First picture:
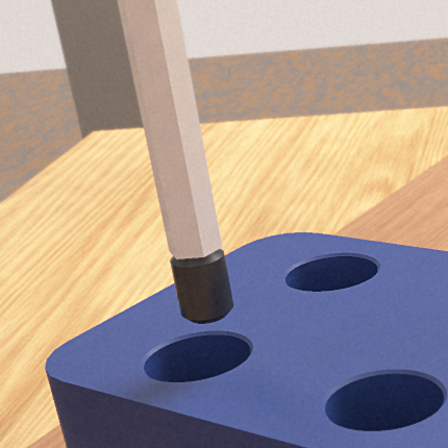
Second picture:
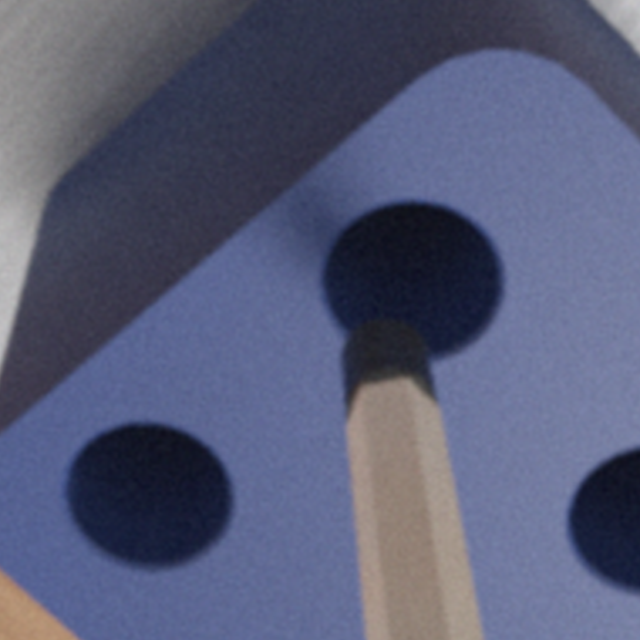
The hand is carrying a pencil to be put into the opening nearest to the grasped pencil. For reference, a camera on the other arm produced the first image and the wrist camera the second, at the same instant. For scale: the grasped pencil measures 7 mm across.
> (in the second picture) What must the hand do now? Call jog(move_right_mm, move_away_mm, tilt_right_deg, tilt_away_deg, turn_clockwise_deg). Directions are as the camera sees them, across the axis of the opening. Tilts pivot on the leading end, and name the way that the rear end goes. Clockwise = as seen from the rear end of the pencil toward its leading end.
jog(3.1, -2.1, 0, 0, 0)
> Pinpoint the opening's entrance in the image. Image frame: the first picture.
(196, 355)
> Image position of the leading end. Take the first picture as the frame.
(208, 315)
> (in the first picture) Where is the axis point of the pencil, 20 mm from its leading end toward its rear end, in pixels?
(180, 169)
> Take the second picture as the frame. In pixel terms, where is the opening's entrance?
(411, 283)
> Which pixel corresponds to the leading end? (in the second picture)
(383, 351)
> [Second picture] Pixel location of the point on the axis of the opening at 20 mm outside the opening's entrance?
(436, 418)
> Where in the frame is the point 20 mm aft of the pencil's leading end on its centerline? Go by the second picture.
(405, 504)
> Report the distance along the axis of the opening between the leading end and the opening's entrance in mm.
7 mm
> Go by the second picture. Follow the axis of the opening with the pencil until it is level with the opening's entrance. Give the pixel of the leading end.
(378, 310)
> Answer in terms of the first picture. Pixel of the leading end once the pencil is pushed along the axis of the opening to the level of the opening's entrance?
(217, 360)
